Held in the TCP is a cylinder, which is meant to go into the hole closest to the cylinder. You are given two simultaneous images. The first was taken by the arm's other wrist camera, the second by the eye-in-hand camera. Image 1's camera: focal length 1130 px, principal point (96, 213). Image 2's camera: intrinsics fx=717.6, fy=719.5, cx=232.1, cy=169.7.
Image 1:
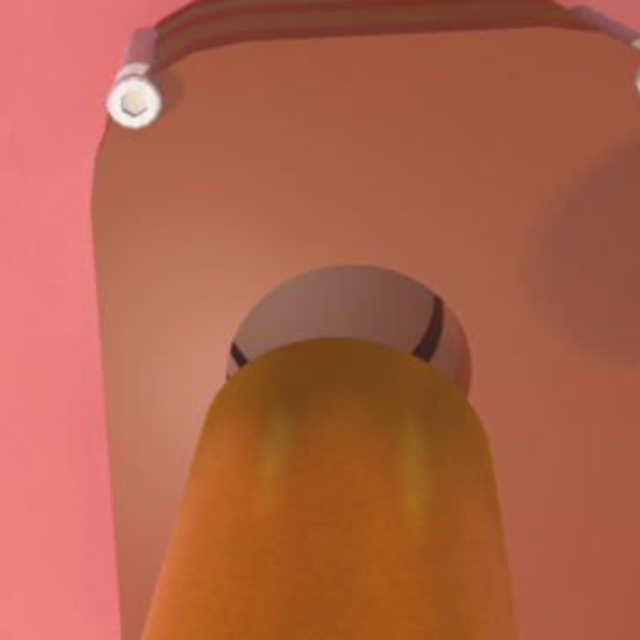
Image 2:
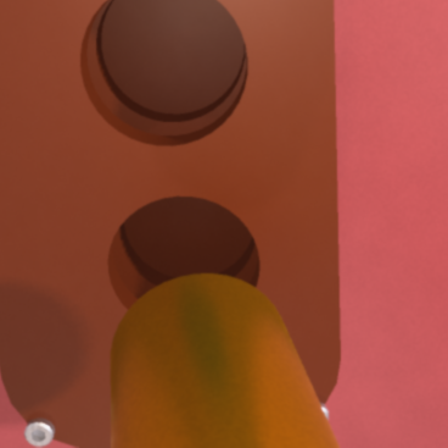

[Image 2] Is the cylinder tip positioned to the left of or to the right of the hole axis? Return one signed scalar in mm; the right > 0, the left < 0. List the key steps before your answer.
Tip at (200, 354), hole at (184, 267)
Gap along the axis ≈ 23.0 mm
Pushed straight in, it lands at (204, 280)
Its miss has a component of 21.4 px to the right
Scale that way ≈ 5.6 px/mm
Offset = 21.4 / 5.6 = 3.8 mm
Final answer: 3.8

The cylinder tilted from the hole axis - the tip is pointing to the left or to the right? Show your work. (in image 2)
Tip at (200, 354)
10 mm back along its center line: (209, 394)
If it were straight, that would be at (197, 396)
The difference has a component of 11.0 px to the right
At about 7.35 px/mm, that's 11.0 / 7.35 = 1.5 mm
Its rear end leans asin(1.5 / 10) = 9° that way, so its tip points to the left
Final answer: left

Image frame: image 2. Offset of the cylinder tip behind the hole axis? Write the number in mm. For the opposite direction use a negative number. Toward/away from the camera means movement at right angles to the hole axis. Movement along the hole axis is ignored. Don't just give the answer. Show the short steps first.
Image 2: tip at (200, 354), hole at (184, 267)
Image 1: tip at (341, 465), hole at (347, 375)
Let g be the gap along the axis, d the offset away from image 2's camera, and s the offset to the right in image 2
s ≈ 3.8 mm
In image 2 it looks 12.5 mm out along the axis: 0.46 g + 0.89 d - 0.03 s = 12.5
In image 1 it looks 7.9 mm out along the axis: 0.48 g - 0.81 d - 0.33 s = 7.9
Solving: g = 23.0 mm, d = 2.3 mm
Final answer: 2.3
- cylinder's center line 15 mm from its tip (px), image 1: (334, 569)
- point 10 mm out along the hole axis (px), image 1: (359, 421)
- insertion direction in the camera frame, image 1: [0.08, -0.34, 0.94]
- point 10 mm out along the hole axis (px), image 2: (180, 294)
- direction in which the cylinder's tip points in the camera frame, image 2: [-0.16, -0.31, 0.94]
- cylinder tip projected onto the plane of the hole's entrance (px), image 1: (317, 352)
